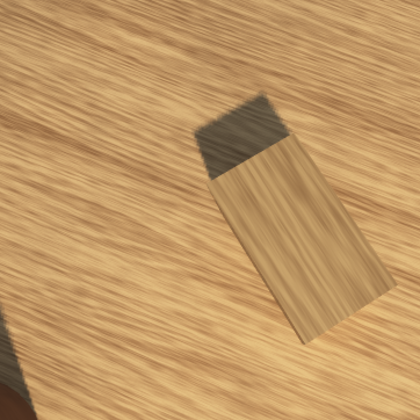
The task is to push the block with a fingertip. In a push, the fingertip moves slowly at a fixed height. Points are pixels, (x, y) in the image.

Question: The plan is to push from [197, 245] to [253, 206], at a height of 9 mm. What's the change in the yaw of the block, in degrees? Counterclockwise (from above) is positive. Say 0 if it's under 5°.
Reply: -25
